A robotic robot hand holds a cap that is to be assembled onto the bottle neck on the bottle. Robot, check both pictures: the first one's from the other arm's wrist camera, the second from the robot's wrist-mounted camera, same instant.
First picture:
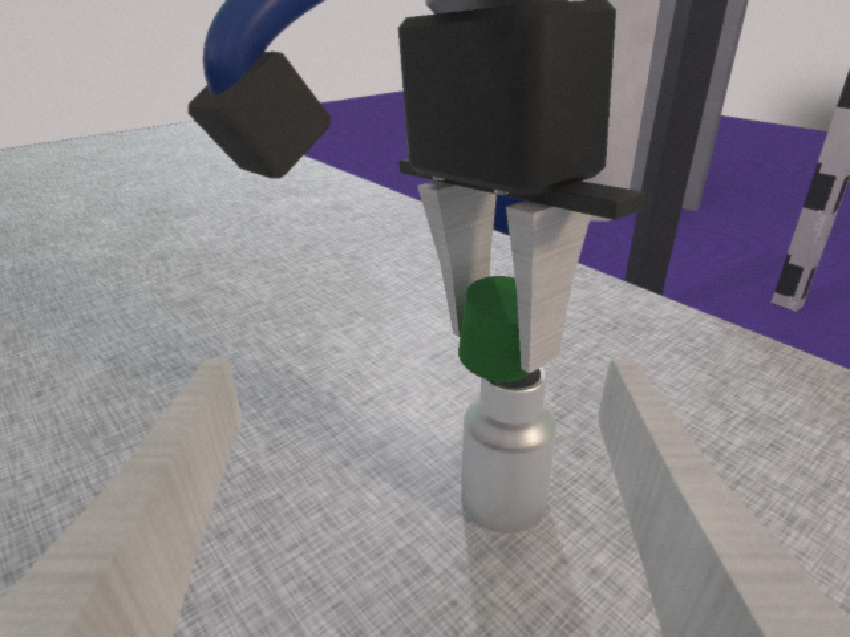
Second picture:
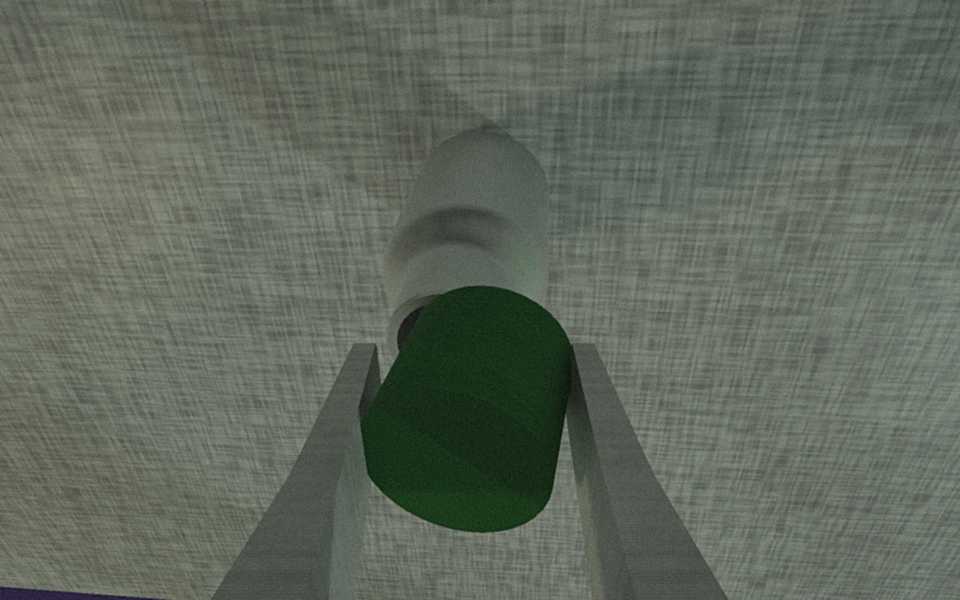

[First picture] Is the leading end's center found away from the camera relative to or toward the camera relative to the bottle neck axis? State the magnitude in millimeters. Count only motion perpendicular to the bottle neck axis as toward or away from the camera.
5.3 mm away

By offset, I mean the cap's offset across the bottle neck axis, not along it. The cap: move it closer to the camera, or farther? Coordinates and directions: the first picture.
Closer

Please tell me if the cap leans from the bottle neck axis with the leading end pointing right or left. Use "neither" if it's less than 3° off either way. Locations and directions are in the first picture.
Left

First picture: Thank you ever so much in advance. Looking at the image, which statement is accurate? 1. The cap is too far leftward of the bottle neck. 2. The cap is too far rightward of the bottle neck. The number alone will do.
1

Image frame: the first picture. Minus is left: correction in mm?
8.1 mm

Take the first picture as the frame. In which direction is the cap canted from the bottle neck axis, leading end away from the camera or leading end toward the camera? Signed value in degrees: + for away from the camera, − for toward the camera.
5

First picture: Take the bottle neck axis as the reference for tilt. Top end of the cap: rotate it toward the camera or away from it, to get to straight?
Away
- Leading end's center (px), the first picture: (496, 355)
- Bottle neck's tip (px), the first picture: (513, 371)
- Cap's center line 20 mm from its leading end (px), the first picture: (503, 319)
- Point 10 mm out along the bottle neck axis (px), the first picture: (515, 352)
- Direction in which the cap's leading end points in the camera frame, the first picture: [-0.08, 0.80, 0.59]
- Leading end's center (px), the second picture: (491, 354)
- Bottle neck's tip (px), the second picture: (449, 346)
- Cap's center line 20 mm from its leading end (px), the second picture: (468, 421)
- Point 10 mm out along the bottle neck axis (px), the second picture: (442, 376)
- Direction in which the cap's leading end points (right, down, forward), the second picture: [0.23, -0.55, 0.81]
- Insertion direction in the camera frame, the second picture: [0.09, -0.55, 0.83]
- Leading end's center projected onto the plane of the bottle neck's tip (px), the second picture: (493, 342)
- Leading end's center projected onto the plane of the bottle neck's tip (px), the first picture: (496, 363)
